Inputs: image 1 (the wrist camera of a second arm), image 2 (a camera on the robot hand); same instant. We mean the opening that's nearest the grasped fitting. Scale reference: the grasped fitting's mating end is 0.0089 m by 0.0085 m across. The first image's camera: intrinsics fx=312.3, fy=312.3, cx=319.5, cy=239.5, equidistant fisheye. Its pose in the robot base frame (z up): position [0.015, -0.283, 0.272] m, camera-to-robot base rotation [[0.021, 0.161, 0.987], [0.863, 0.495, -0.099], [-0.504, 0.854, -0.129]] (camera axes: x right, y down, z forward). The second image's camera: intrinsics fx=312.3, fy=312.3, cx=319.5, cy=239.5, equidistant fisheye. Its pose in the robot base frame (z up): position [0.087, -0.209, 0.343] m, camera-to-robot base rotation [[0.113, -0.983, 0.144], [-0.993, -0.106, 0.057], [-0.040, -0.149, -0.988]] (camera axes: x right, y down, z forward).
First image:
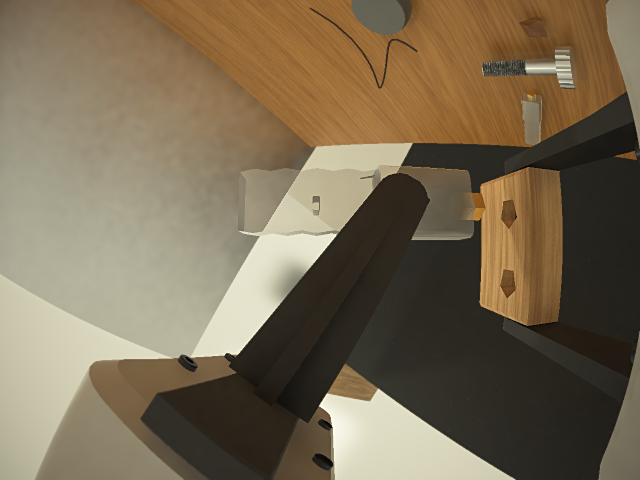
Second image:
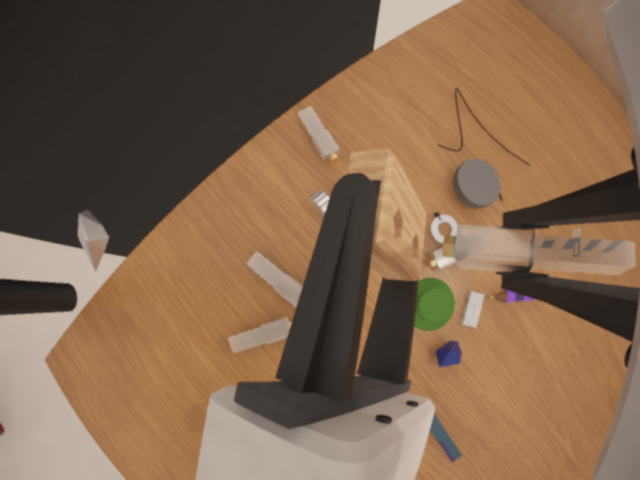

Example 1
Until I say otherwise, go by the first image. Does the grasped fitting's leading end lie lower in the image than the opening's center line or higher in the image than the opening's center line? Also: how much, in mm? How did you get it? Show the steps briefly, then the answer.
Tip at (479, 206), opening at (508, 213)
Gap along the axis ≈ 11.5 mm
Pushed straight in, it lands at (506, 207)
Its miss has a component of 5.6 px up in the image
Scale that way ≈ 2.91 px/mm
Offset = 5.6 / 2.91 = 1.9 mm
So: Higher, 1.9 mm
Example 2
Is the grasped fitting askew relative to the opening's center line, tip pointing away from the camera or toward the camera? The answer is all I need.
Away
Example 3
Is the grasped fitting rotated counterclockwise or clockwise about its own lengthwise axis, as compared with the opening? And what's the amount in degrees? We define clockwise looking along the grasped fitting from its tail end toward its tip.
Counterclockwise, 5 degrees
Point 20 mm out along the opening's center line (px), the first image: (458, 211)
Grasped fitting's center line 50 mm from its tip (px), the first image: (329, 202)
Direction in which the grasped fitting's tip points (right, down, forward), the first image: [1.00, 0.00, 0.02]
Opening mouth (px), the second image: (415, 246)
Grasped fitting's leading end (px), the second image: (444, 246)
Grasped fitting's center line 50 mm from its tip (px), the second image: (566, 255)
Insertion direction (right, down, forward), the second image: [-0.84, -0.02, 0.54]
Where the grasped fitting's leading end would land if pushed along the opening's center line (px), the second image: (417, 246)
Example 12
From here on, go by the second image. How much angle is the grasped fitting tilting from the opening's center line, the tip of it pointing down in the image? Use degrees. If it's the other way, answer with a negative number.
-2
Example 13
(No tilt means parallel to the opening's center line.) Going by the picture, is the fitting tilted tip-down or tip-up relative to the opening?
tip-up
